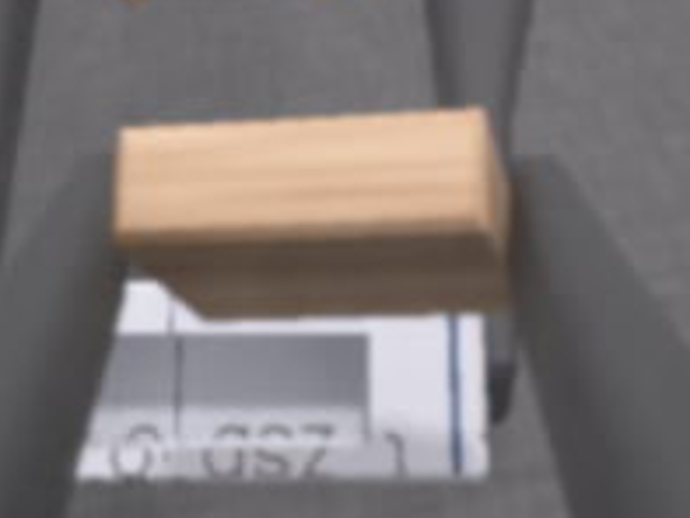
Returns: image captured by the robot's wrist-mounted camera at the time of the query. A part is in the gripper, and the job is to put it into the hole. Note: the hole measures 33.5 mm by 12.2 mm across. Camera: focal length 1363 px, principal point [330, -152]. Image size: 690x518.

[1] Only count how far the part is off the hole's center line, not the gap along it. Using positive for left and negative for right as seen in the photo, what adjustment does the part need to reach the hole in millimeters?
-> +15 mm
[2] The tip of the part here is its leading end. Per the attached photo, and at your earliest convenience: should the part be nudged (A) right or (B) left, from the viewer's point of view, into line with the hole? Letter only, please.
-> B
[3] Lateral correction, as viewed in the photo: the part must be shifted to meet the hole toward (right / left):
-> Left
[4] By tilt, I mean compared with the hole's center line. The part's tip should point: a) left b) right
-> a
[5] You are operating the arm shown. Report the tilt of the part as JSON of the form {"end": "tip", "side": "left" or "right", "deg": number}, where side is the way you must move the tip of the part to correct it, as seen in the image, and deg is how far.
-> {"end": "tip", "side": "left", "deg": 12}
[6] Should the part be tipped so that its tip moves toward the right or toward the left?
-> Its tip should move toward the left.
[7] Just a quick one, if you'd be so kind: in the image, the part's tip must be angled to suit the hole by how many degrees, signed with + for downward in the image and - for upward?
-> -13°
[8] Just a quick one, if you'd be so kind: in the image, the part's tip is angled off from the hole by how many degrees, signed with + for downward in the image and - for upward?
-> +13°
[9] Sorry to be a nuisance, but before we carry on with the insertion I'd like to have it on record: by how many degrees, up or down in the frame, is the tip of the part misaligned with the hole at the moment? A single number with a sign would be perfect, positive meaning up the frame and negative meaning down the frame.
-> -13°
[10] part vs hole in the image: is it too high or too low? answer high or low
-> high
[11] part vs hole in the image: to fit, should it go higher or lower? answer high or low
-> low
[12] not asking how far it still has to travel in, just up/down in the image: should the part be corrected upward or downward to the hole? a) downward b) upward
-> a
